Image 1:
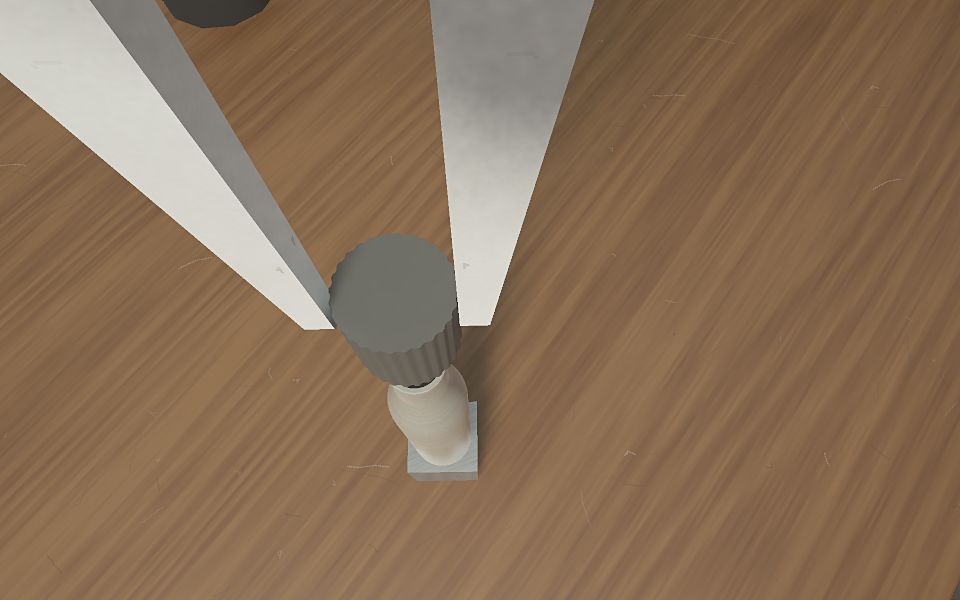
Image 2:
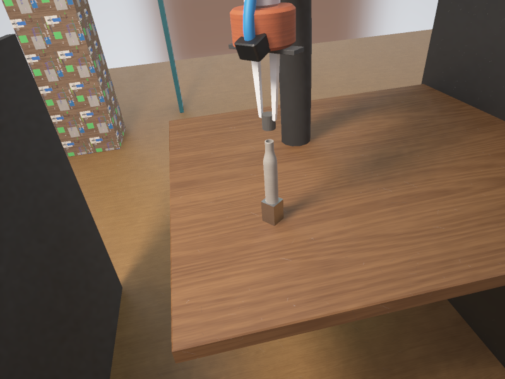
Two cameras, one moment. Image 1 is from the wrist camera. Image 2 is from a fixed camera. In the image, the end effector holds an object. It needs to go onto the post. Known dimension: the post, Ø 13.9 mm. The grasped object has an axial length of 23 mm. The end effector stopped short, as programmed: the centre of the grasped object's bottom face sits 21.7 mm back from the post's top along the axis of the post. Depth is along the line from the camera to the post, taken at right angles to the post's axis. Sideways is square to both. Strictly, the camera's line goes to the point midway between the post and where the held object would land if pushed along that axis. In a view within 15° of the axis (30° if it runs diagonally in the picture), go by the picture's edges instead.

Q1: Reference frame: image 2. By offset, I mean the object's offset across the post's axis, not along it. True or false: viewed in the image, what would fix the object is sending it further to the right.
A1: False
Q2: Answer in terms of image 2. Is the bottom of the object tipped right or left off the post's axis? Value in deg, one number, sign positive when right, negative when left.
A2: 0
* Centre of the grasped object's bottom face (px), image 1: [408, 334]
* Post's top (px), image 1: [415, 363]
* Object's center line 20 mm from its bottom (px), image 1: [395, 297]
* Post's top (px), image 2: [269, 141]
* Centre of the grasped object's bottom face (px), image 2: [269, 128]
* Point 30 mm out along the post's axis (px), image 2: [268, 123]
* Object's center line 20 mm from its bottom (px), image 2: [268, 115]
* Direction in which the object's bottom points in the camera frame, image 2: [0.07, 0.83, 0.56]
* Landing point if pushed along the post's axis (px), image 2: [269, 141]
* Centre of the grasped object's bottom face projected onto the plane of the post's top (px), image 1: [418, 363]
